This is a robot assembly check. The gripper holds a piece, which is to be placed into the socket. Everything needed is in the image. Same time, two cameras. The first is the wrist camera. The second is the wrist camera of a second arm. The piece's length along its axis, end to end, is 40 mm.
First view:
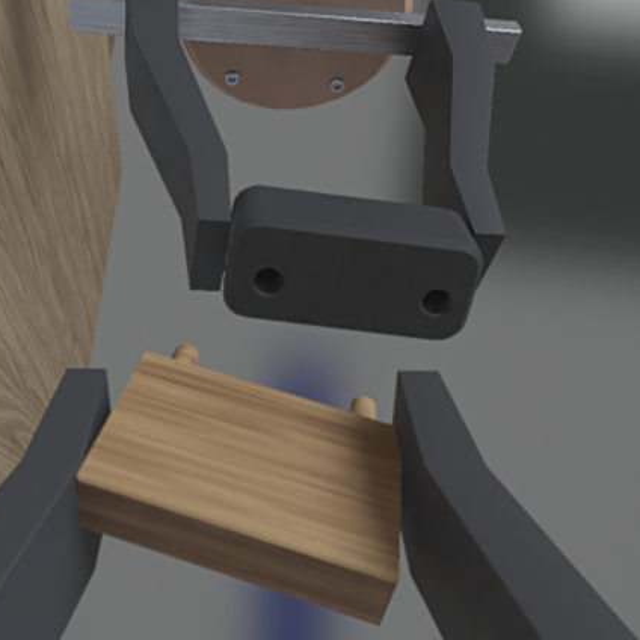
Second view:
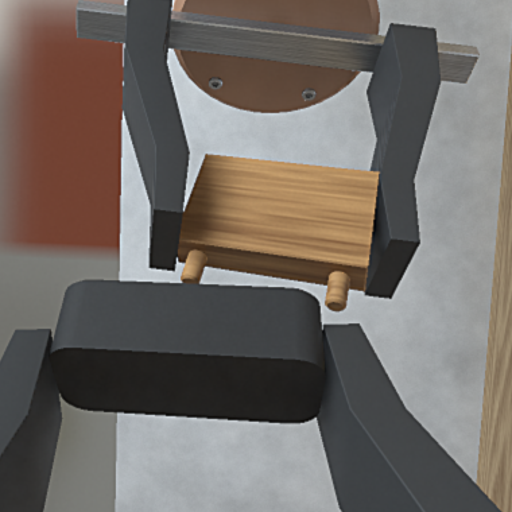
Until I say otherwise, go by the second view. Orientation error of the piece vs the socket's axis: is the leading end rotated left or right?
left
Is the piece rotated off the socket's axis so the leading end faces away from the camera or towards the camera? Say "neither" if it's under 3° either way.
neither
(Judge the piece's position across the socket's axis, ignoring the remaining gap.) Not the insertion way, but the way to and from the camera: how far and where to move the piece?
10.8 mm closer to the camera
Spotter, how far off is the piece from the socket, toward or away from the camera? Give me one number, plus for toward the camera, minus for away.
-10.8 mm
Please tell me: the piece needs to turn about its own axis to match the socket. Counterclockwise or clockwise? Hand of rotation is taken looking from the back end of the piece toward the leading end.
counterclockwise
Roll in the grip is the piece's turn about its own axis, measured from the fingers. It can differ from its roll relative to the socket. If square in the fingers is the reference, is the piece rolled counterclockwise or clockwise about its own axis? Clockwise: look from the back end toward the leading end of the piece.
clockwise
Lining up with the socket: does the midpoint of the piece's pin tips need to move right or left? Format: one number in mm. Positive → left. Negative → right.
14.8
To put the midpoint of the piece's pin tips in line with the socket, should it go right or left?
left
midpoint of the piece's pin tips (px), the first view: (274, 378)
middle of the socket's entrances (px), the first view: (353, 292)
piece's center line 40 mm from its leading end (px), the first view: (226, 551)
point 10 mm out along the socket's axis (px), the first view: (359, 321)
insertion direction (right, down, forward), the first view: [0.03, -0.43, 0.90]
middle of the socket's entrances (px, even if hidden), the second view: (189, 319)
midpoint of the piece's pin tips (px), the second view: (259, 294)
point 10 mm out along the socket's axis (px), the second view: (192, 279)
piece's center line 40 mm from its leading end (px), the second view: (289, 174)
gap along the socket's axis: 15.3 mm
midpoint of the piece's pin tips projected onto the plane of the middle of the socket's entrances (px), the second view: (259, 353)
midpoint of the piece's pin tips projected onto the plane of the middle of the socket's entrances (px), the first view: (271, 330)
